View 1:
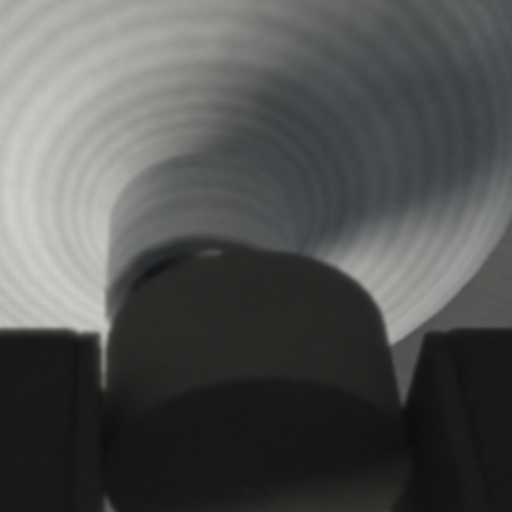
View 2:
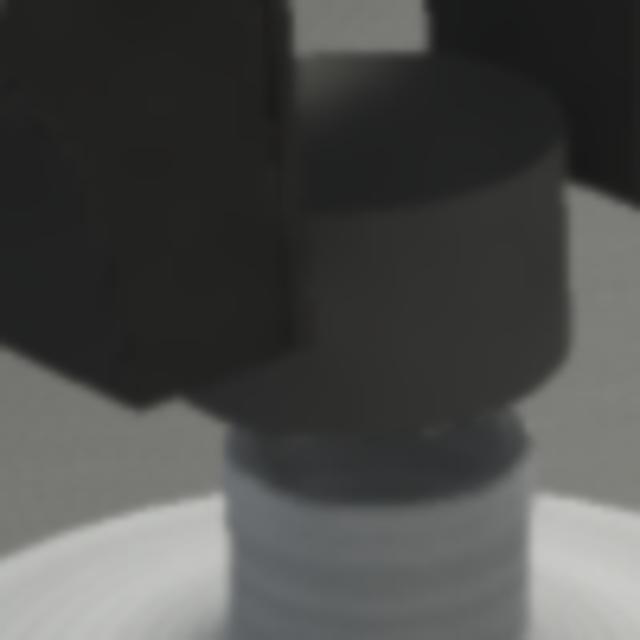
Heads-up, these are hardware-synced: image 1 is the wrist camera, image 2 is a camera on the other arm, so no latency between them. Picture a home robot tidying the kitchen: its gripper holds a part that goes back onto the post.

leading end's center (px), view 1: (244, 351)
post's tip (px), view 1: (203, 313)
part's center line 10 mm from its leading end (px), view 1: (253, 452)
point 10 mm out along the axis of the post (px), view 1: (205, 401)
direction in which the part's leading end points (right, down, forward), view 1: [0.00, -0.77, 0.64]
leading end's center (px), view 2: (362, 352)
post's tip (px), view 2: (378, 437)
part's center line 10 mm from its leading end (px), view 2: (351, 172)
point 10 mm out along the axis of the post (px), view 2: (375, 266)
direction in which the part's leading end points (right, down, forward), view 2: [0.03, 0.83, 0.56]
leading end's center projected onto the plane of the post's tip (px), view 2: (364, 469)
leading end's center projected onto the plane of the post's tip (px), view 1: (240, 292)
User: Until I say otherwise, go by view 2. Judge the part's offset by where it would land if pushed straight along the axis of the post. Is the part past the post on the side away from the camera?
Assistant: No
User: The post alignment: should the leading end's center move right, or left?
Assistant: right
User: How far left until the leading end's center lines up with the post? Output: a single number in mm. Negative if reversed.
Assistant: -1
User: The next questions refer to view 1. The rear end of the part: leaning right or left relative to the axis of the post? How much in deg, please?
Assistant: 1° right
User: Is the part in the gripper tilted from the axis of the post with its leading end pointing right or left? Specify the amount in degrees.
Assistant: 1° left
